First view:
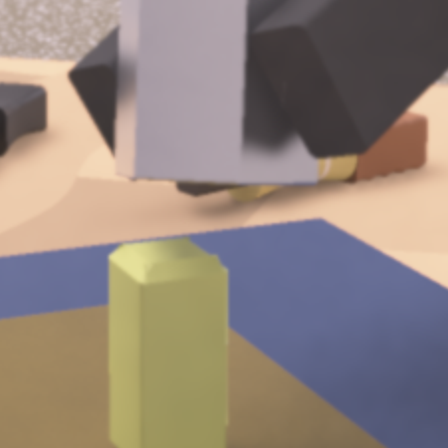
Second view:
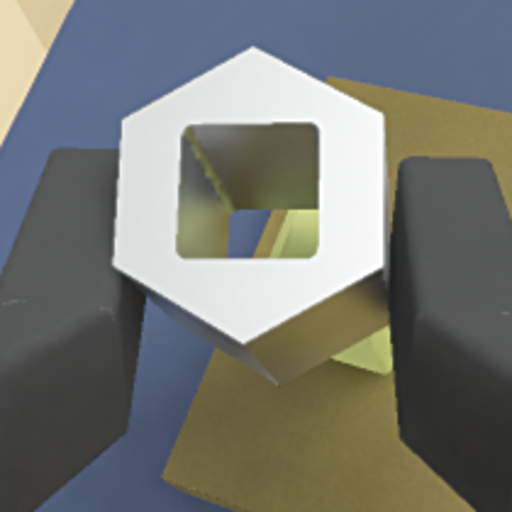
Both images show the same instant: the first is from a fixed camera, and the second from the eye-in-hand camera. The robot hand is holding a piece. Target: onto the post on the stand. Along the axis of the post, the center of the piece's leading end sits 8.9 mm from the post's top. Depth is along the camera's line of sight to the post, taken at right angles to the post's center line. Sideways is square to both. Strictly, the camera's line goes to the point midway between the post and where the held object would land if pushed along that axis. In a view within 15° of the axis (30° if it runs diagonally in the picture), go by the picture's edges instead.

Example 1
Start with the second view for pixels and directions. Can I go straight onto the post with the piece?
No. Tilt the piece's rear end 2° left and 13° to the far side, pivoting on its bottom. Twist it 19° clockwise, as seen from its rear end. Move the piece 4.9 mm right and 4.6 mm to the far side. Then guide it straight on.
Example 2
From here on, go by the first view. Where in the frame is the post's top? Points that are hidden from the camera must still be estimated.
[167, 249]
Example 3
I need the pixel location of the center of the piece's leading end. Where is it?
[213, 179]
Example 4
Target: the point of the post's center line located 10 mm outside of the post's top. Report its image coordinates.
[167, 177]
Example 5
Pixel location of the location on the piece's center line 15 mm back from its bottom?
[217, 67]
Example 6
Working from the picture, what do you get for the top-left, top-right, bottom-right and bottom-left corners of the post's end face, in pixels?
[117, 243], [187, 234], [219, 256], [146, 265]
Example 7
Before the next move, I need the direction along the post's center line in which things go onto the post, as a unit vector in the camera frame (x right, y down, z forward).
[0.01, 0.97, 0.25]
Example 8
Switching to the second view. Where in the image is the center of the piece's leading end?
[283, 264]
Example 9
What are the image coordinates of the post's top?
[319, 243]
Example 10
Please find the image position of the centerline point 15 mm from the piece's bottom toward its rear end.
[267, 231]
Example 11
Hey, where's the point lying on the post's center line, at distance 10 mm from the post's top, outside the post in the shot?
[300, 208]
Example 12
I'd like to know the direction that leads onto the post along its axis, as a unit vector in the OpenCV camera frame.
[0.27, 0.41, 0.87]
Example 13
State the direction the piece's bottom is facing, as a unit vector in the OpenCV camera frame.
[0.14, 0.25, 0.96]
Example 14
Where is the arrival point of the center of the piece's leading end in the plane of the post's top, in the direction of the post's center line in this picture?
[301, 292]
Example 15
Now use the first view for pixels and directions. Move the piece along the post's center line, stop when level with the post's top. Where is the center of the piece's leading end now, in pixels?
[213, 243]
